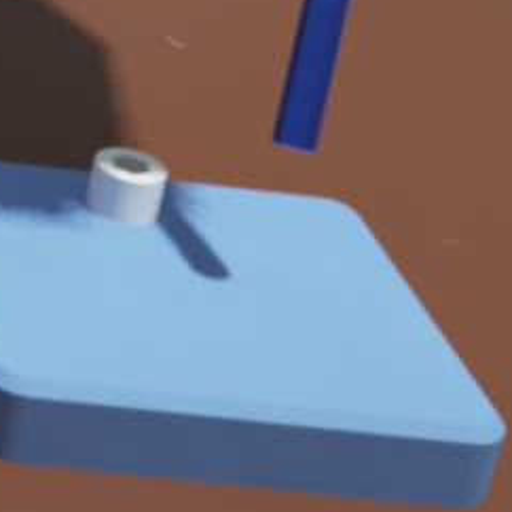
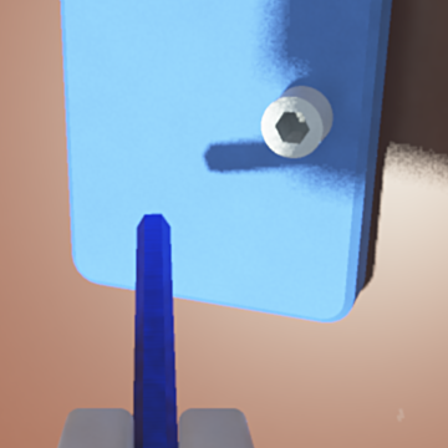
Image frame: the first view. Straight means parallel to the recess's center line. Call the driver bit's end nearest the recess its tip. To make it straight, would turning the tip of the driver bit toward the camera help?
No
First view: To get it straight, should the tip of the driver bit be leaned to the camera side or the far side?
Lean it 23° to the far side.
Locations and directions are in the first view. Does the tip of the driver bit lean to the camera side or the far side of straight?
It leans to the camera side, by 23°.
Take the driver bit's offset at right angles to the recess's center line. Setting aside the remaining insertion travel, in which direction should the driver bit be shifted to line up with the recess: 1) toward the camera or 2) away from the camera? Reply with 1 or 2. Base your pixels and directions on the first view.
2
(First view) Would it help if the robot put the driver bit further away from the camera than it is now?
Yes
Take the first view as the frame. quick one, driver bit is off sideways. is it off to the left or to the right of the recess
to the right
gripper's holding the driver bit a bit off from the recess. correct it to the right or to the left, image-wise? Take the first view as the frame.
to the left
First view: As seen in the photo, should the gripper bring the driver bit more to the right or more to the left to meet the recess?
It should bring it more to the left.
